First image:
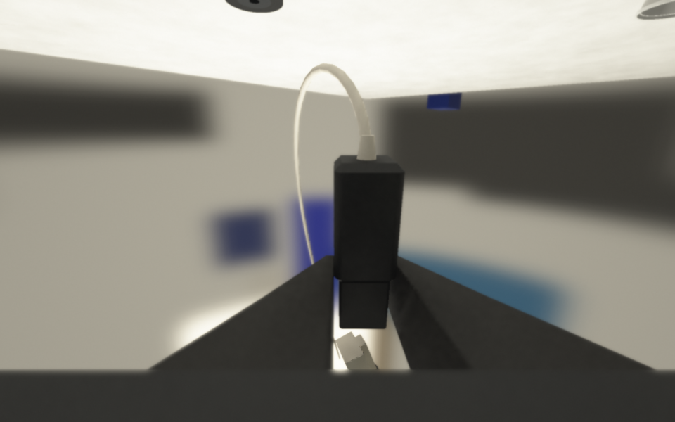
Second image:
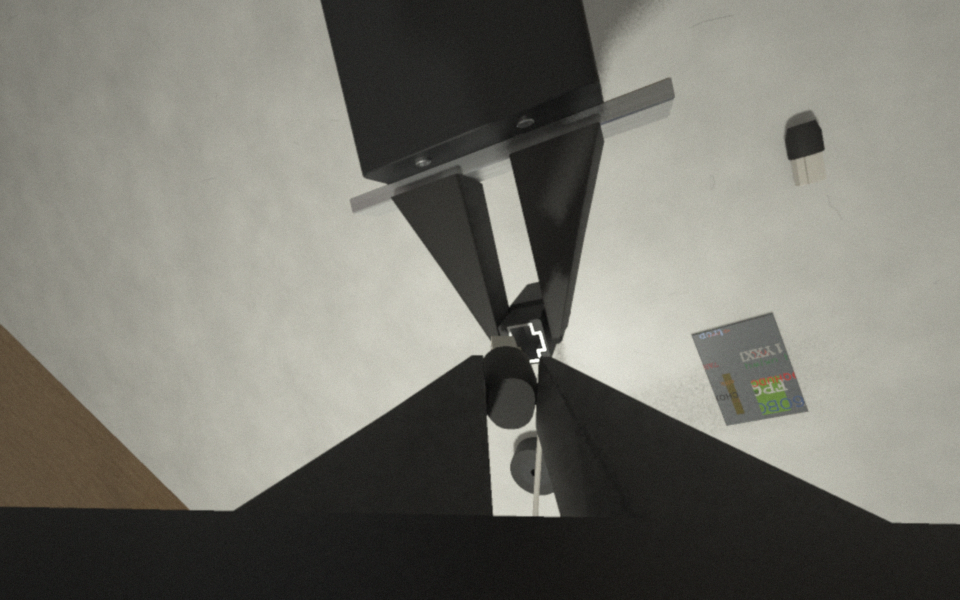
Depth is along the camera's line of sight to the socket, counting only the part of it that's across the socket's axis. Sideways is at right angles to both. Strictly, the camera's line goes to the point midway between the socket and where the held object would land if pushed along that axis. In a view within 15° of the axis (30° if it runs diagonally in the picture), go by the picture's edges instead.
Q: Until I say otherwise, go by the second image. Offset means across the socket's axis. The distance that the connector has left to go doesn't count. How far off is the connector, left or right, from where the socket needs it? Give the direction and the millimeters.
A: 4.4 mm left

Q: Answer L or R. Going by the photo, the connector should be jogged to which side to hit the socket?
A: R

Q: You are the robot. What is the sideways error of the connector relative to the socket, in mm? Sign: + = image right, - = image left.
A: -4.4 mm

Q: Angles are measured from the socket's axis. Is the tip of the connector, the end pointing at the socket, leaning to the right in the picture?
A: No

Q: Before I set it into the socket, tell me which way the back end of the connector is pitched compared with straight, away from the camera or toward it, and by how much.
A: Toward the camera by 15°

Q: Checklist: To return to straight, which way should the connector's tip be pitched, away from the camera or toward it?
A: The tip should be pitched 15° toward the camera.

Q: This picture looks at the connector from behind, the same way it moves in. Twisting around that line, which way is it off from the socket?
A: Clockwise.

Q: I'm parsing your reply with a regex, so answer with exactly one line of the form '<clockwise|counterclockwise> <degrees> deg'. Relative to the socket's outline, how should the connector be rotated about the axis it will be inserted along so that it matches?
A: counterclockwise 18 deg
